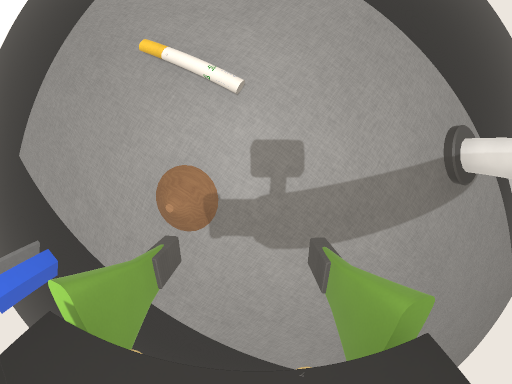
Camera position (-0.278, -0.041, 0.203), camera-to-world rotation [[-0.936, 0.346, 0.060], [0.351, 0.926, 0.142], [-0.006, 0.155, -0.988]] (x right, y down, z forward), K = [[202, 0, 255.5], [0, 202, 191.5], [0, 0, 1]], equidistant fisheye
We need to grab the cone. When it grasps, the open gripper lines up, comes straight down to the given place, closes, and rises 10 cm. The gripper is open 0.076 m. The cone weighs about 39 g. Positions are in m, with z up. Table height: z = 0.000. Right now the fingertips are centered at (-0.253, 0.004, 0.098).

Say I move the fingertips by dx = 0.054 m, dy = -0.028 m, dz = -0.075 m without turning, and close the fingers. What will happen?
It slips out of the fingers as they lift.

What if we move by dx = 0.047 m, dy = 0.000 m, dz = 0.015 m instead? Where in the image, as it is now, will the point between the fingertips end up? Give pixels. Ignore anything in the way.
(166, 284)
